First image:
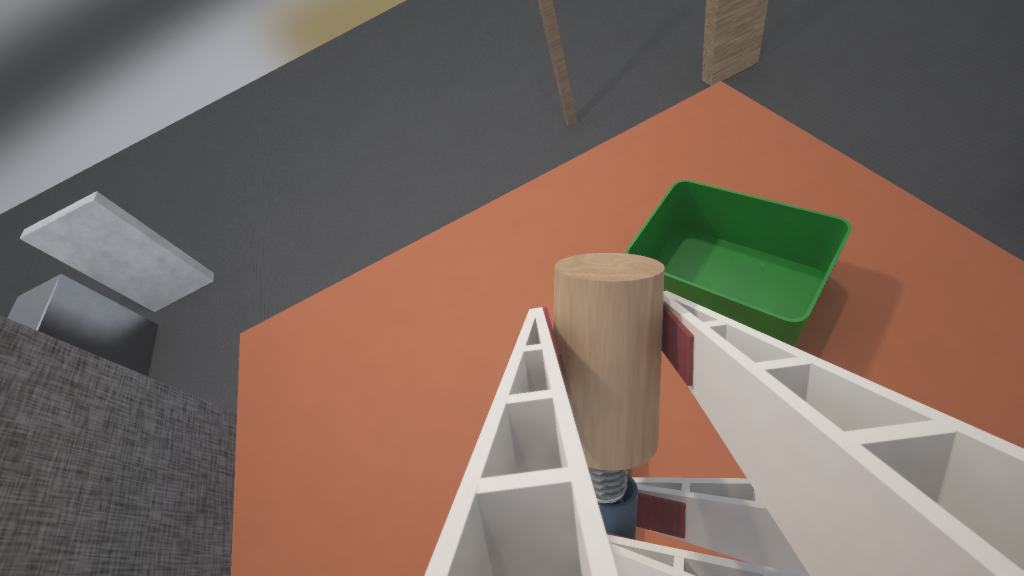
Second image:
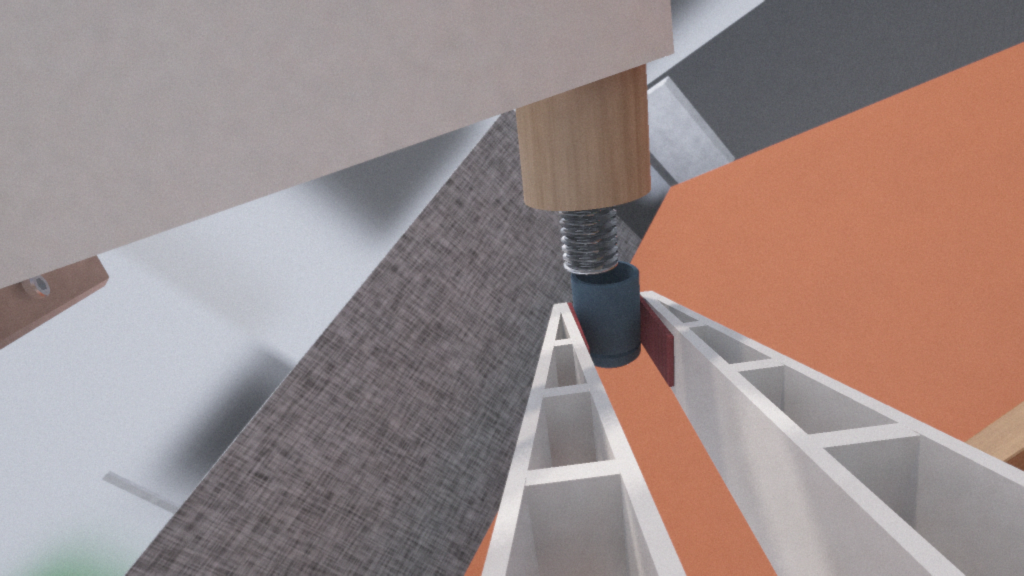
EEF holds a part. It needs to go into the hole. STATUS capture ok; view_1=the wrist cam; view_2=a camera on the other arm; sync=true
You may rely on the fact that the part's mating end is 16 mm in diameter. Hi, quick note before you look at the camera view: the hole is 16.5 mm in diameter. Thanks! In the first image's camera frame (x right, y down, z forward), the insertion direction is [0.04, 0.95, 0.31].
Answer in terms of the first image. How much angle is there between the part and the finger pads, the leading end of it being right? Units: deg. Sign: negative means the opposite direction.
-5
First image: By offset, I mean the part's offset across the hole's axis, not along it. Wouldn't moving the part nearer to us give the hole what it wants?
No
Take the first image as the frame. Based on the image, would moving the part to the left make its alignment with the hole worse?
Yes
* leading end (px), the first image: [602, 486]
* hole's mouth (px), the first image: [608, 485]
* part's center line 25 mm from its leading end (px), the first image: [604, 422]
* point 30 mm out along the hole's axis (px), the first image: [611, 409]
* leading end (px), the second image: [590, 264]
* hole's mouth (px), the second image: [604, 272]
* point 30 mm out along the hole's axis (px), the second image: [598, 165]
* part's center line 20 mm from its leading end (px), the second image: [586, 196]
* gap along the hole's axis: 2 mm
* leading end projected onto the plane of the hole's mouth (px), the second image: [591, 272]
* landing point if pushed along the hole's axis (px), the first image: [602, 491]
